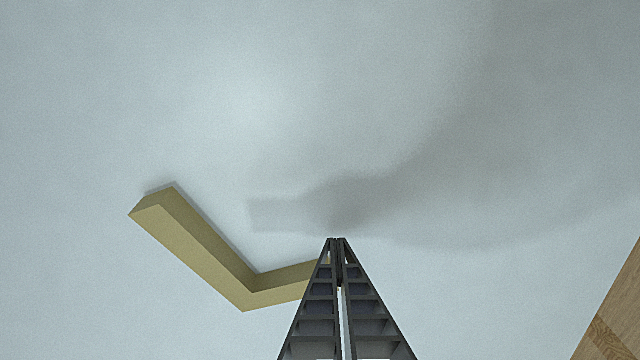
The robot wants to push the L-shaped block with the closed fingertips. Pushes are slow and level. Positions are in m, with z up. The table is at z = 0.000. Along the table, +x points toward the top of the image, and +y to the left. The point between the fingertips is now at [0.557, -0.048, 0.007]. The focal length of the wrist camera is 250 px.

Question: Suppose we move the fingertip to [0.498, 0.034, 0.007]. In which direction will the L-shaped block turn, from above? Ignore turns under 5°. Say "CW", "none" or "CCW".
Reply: CW

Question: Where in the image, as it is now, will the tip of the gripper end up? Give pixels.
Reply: [208, 302]

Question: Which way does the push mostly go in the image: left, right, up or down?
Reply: left

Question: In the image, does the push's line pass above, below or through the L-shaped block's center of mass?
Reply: Below it

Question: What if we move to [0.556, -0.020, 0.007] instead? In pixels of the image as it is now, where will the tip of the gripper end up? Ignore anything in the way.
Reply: [283, 244]

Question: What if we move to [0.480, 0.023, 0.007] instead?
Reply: [230, 316]

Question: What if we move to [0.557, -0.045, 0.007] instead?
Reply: [331, 242]

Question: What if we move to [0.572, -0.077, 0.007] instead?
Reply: [398, 221]

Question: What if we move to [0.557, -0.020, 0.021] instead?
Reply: [280, 266]
